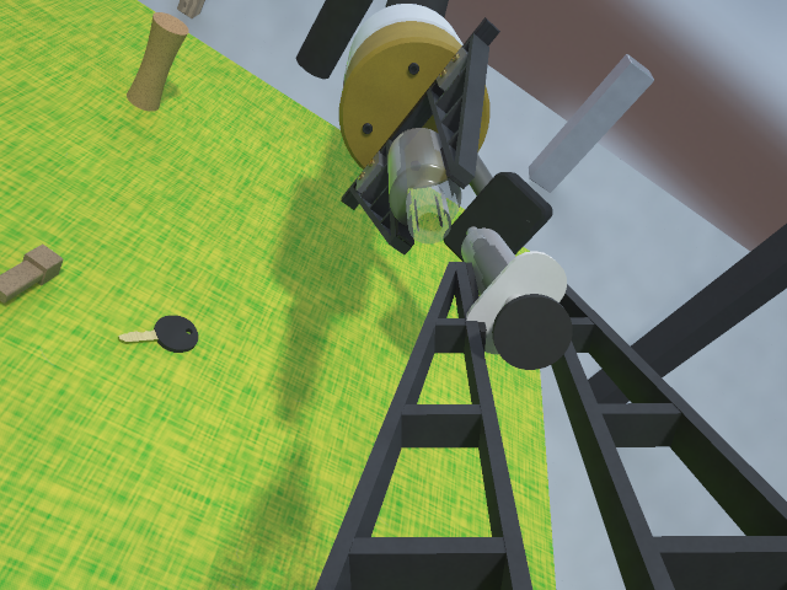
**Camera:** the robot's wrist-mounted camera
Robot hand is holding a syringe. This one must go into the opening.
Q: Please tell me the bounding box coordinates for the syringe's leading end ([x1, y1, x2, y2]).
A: [466, 226, 479, 239]

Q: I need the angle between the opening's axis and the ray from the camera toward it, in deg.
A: 25

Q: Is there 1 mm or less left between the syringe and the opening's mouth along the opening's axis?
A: No

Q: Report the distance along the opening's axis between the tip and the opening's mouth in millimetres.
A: 5.8 mm

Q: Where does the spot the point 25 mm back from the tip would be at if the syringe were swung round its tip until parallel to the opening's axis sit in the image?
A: x=485, y=275

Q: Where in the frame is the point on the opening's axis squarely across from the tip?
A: x=430, y=233

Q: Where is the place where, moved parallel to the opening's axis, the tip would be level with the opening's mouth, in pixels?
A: x=470, y=224

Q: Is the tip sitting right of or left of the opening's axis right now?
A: Right

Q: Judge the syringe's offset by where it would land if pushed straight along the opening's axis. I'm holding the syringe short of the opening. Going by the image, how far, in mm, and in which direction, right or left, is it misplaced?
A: 11.9 mm, right

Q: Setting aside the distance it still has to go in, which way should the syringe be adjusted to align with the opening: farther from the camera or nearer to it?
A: Nearer

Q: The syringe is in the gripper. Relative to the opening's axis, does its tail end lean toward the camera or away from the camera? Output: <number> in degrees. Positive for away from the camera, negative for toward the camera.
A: -13

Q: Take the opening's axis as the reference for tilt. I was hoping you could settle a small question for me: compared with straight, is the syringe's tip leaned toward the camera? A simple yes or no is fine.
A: No

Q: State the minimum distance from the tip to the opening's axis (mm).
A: 12.3
